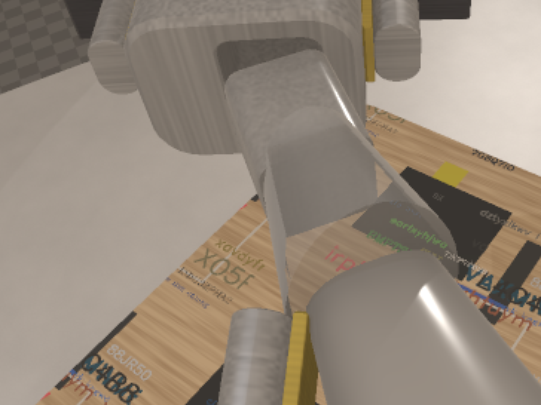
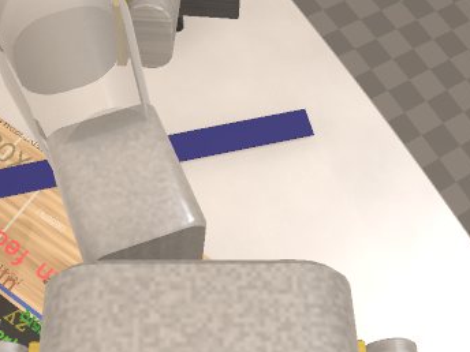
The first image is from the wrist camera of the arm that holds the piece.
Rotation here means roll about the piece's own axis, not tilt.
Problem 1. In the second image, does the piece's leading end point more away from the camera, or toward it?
toward
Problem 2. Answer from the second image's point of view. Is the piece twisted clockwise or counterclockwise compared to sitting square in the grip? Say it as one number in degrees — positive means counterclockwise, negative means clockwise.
-2
